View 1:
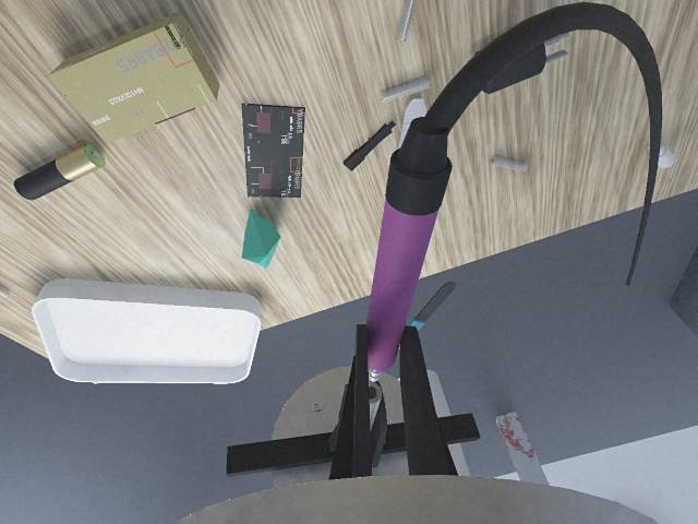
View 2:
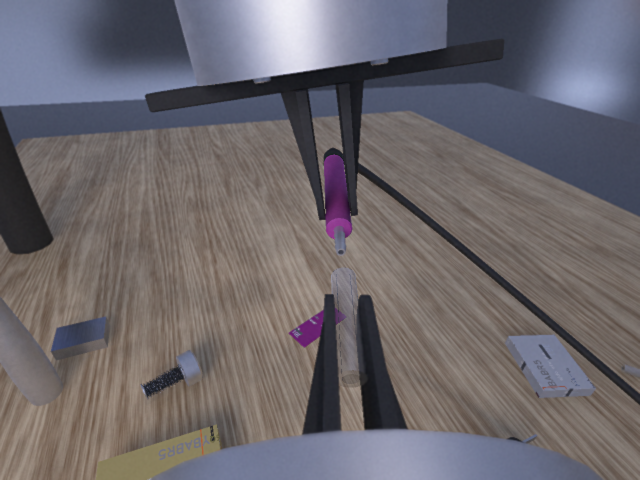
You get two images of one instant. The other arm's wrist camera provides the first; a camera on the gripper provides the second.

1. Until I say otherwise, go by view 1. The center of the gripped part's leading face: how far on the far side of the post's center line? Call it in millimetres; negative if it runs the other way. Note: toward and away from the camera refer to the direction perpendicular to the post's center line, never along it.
0.2
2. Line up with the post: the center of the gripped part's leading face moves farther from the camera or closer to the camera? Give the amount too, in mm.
0.2 mm closer
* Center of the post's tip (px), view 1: [373, 377]
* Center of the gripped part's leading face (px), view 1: [370, 392]
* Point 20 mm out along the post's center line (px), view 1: [368, 402]
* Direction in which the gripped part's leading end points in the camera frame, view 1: [0.06, -0.65, -0.76]
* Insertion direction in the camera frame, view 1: [0.05, -0.68, -0.74]
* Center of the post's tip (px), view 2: [340, 252]
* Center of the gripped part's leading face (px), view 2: [343, 275]
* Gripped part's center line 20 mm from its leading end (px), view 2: [347, 326]
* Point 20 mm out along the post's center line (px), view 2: [344, 293]
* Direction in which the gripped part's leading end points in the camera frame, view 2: [0.00, -0.62, 0.78]
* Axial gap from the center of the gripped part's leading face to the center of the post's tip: 12.1 mm
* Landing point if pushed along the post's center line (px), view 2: [341, 252]
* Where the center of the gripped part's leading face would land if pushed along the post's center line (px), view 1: [374, 376]
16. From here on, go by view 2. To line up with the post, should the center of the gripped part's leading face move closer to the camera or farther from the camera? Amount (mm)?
0.2 mm closer
